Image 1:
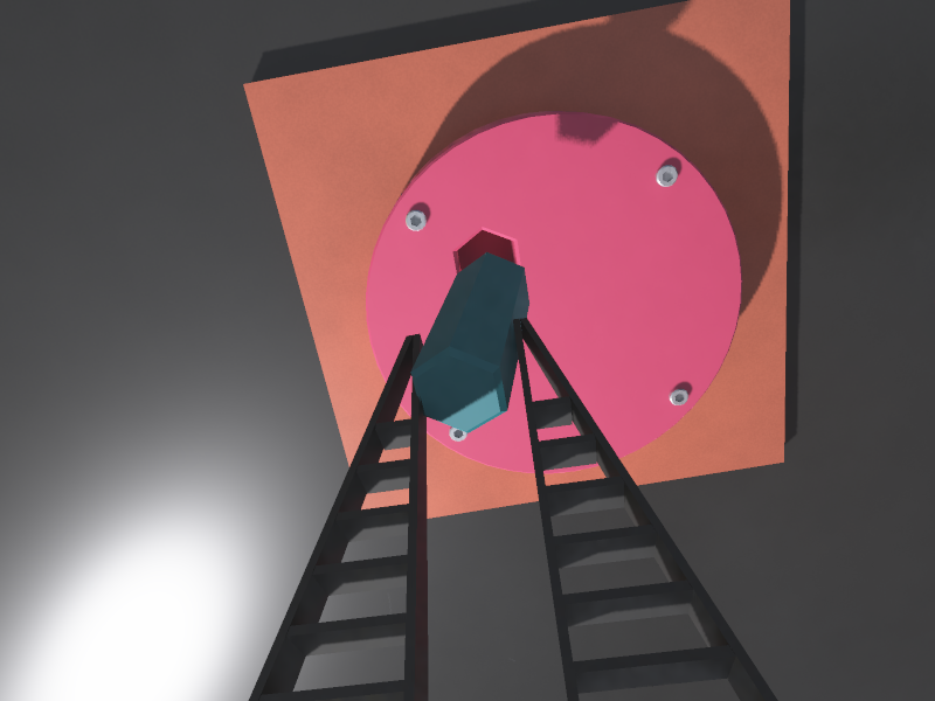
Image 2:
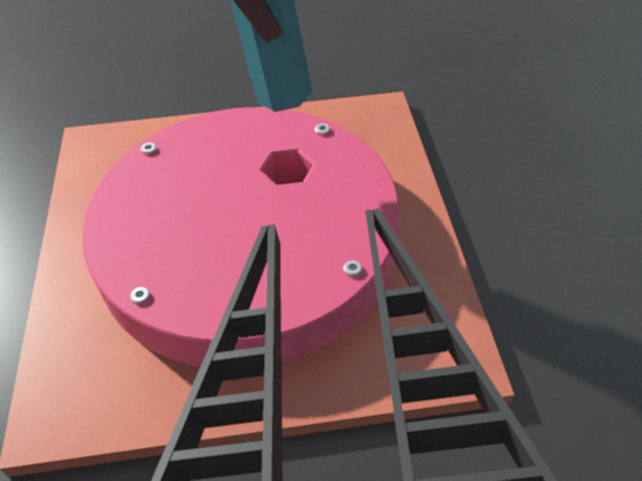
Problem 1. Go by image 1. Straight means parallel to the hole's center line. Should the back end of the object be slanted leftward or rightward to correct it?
It should be slanted rightward.

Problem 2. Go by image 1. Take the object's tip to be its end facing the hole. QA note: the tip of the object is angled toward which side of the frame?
Right

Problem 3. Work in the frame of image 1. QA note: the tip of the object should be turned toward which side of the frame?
Left

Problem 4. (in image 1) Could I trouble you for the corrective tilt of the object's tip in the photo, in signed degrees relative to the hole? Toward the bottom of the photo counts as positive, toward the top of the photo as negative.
+9°

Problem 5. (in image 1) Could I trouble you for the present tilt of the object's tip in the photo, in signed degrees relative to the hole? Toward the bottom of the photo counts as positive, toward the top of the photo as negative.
-9°

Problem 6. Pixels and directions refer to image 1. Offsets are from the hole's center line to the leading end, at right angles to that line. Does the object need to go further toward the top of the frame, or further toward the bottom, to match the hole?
Further toward the bottom

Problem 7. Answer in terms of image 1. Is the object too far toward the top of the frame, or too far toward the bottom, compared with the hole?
Too far toward the top

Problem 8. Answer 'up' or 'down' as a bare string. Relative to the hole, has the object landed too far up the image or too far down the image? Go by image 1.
up
